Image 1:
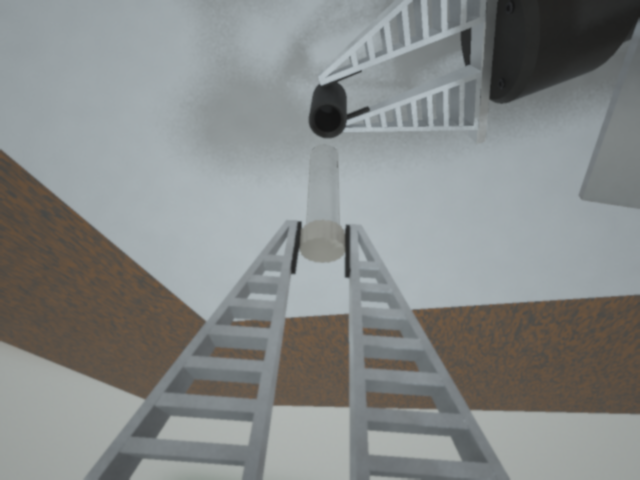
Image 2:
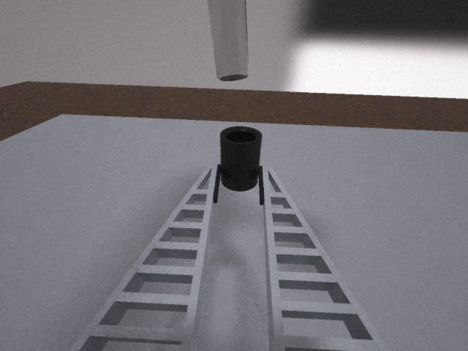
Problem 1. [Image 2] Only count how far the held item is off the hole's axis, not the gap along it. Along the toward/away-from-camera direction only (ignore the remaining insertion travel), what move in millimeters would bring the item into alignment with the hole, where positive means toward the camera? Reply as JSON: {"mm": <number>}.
{"mm": 2}

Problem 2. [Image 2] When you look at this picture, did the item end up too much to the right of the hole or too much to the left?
left

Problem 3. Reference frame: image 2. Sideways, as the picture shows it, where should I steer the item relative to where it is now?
Further right

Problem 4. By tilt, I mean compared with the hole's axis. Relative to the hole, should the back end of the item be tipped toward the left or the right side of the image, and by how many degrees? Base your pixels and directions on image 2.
Toward the right side, 6 degrees

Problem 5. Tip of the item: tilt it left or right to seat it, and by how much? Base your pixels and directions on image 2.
Left by 6°
